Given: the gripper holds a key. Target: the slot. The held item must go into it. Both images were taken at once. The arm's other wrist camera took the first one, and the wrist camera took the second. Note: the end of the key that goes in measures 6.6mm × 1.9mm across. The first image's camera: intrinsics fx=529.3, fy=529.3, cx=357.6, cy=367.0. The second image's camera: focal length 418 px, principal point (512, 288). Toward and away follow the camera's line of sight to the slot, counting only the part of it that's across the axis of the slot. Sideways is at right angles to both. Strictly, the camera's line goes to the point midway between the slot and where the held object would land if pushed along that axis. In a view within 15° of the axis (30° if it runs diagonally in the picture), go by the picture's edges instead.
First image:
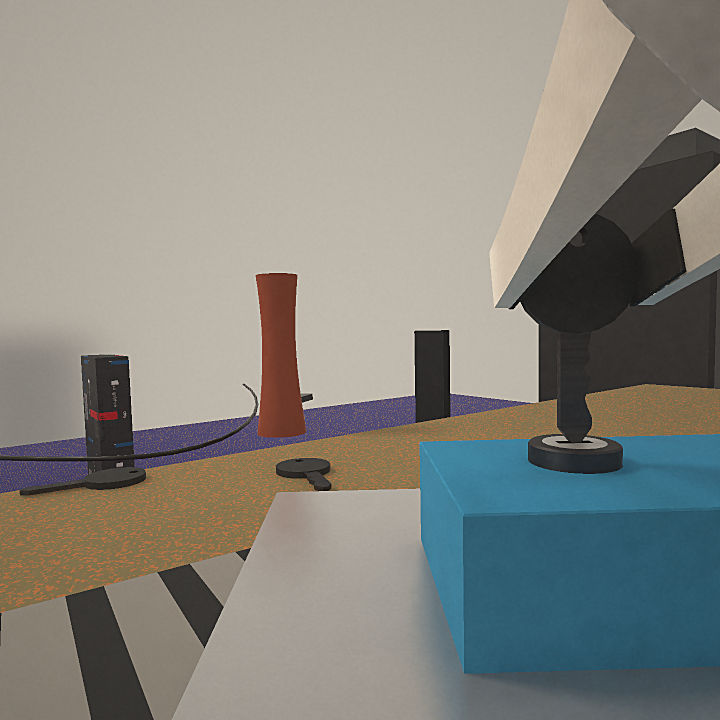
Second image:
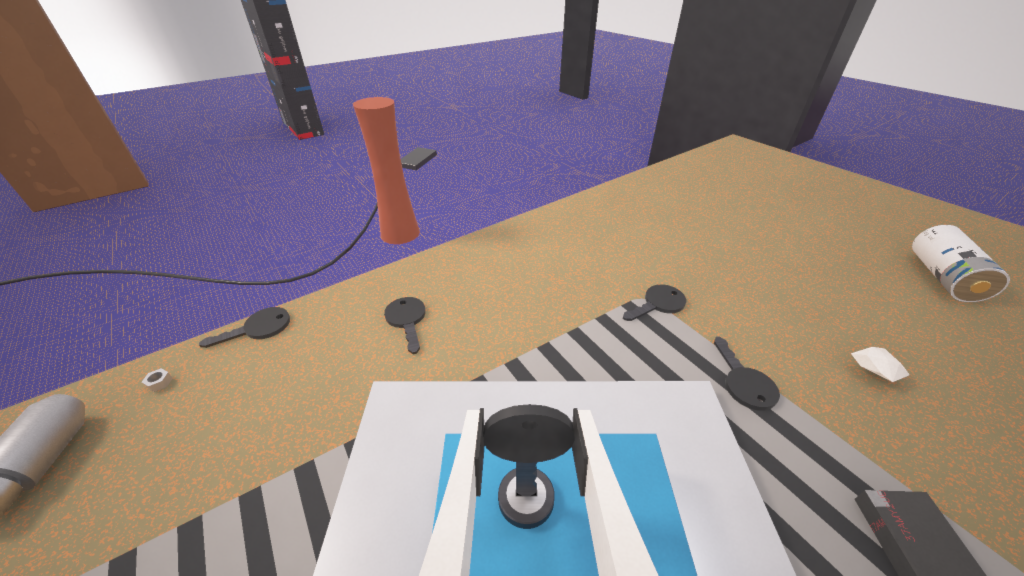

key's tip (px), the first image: (574, 441)
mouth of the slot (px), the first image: (574, 442)
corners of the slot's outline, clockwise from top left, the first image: (555, 441), (588, 440), (593, 443), (559, 443)
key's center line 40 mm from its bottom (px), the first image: (575, 245)
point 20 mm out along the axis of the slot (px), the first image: (574, 345)
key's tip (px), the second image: (526, 493)
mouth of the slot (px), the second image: (526, 493)
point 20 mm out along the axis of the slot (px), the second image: (527, 461)
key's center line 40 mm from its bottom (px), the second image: (529, 423)
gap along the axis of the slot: 0.2 mm
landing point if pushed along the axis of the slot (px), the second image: (526, 493)
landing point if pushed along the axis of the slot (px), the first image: (574, 442)
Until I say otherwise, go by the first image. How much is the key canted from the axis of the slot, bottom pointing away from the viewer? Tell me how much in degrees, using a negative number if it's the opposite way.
0
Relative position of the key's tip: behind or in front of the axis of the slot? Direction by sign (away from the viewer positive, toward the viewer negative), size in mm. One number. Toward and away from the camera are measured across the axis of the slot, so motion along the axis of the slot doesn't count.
-0.2
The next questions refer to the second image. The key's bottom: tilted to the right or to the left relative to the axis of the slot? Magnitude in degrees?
0°
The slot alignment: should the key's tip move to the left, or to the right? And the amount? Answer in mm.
0.0 mm
